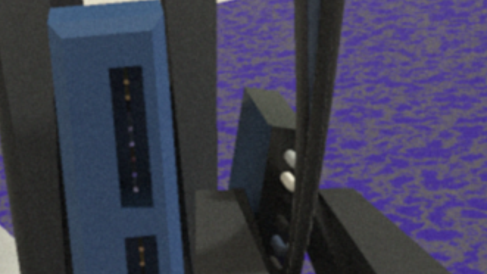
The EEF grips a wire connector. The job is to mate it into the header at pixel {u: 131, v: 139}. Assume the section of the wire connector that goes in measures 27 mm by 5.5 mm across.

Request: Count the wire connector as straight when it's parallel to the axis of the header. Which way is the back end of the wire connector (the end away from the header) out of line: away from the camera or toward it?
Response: Toward it
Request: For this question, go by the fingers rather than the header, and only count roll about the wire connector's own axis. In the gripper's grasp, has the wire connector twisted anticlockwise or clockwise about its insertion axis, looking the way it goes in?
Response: Clockwise
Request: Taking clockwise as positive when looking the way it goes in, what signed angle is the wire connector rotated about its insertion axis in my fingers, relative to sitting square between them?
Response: 8°
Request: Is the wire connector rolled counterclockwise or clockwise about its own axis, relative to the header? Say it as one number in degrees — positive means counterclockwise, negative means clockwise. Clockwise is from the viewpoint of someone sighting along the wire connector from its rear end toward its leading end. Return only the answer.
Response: -13
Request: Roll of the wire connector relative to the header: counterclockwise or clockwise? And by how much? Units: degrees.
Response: 13° clockwise
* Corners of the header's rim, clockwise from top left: x=108, y=68, x=142, y=65, x=154, y=207, x=121, y=210
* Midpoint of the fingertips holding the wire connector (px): x=271, y=210
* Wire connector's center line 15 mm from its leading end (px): x=261, y=197
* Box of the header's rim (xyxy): [108, 65, 154, 210]
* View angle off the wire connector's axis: 18°
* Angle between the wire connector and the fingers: 7°
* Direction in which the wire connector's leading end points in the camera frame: [-0.02, -0.18, 0.98]
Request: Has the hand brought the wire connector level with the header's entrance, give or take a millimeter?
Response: No
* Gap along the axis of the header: 24.2 mm
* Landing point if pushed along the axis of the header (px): x=229, y=123
